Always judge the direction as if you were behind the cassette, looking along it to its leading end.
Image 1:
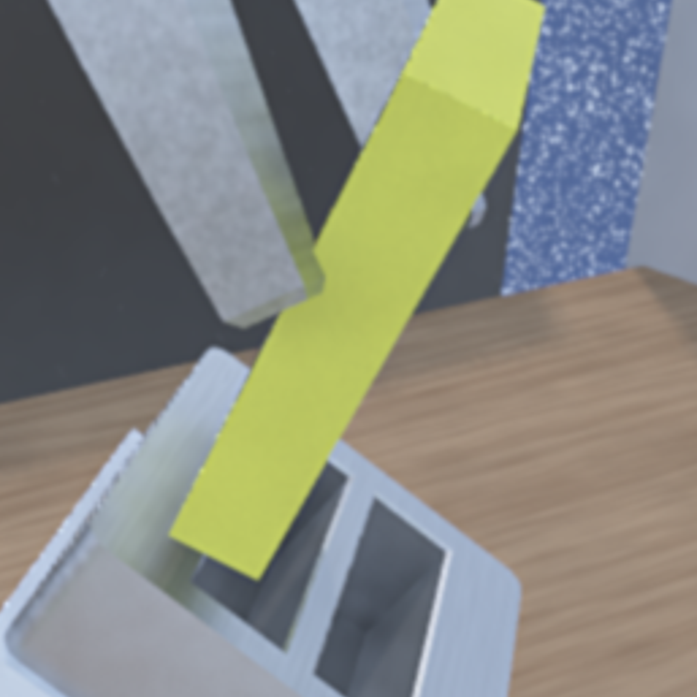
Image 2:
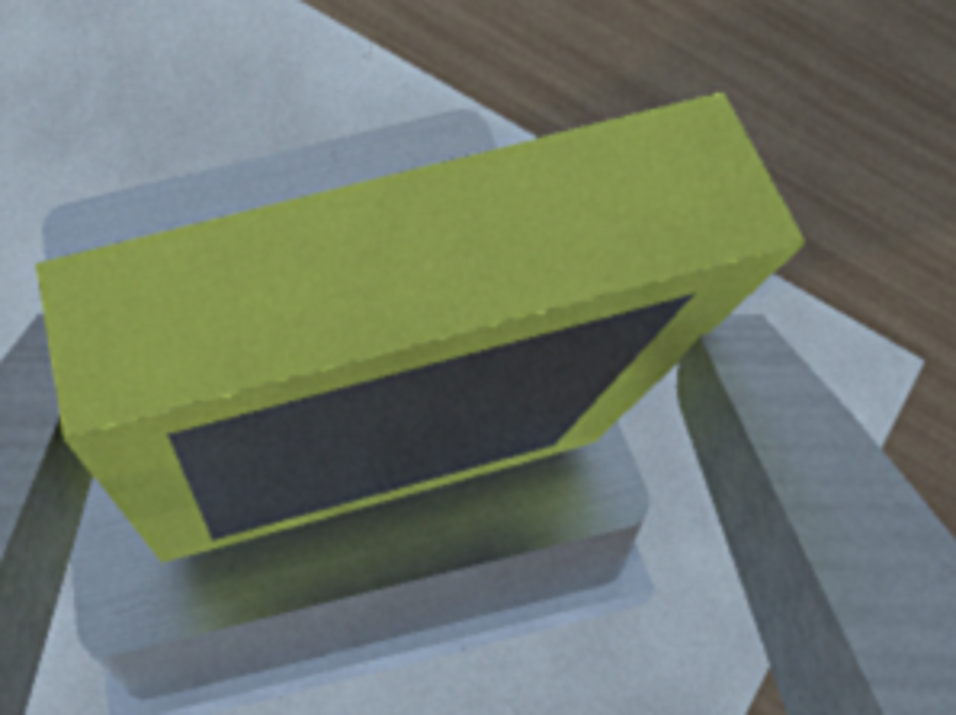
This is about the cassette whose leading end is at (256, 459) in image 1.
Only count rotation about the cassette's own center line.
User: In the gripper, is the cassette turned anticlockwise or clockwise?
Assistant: anticlockwise
